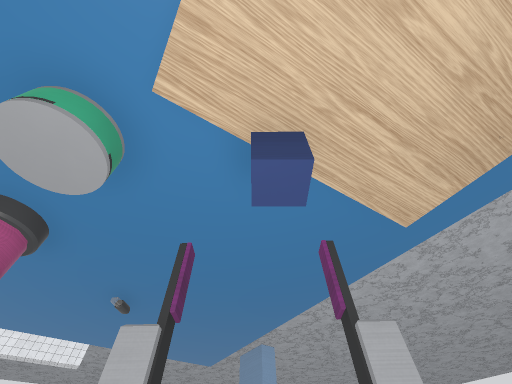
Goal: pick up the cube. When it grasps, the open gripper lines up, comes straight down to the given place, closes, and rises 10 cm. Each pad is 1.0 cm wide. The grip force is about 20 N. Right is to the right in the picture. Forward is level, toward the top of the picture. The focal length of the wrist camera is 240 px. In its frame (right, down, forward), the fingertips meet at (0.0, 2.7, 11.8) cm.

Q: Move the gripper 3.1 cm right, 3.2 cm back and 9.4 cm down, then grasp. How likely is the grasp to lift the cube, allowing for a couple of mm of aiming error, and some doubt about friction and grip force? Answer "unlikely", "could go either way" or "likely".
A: unlikely

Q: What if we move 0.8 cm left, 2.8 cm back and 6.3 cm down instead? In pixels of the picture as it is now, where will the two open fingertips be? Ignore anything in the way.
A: (204, 204) and (284, 203)

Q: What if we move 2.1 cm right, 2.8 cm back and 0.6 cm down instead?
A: (239, 269) and (344, 267)
